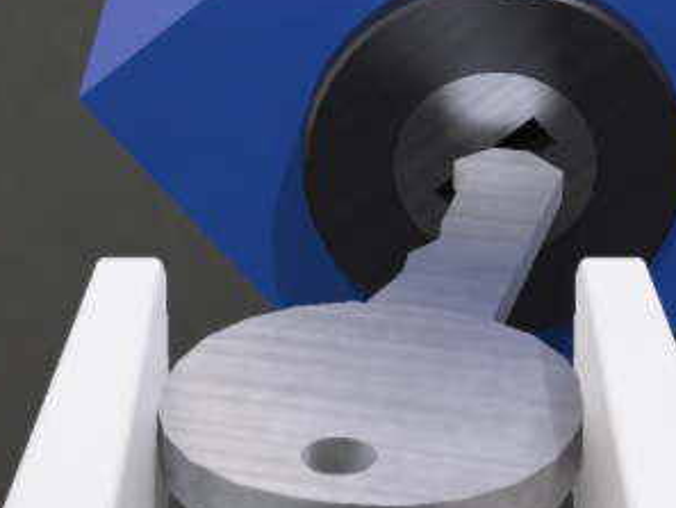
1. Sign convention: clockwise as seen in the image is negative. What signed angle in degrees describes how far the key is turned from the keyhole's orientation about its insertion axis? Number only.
-40
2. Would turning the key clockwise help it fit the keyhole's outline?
No.
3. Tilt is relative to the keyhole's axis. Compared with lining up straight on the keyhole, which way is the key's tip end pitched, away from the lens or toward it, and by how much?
Away from the lens, 5°
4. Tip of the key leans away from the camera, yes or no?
Yes
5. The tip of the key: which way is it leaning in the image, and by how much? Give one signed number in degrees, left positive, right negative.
-14°
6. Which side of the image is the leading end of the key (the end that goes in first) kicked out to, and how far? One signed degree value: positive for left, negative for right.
-14°
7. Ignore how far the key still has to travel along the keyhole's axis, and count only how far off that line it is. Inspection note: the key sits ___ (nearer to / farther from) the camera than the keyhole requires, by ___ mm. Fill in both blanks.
Nearer to, 1 mm
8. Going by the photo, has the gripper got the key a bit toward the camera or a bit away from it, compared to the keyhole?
A bit toward the camera, 1 mm.
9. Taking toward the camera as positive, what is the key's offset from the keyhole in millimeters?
1 mm
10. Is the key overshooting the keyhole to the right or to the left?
right
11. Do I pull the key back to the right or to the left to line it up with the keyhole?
left
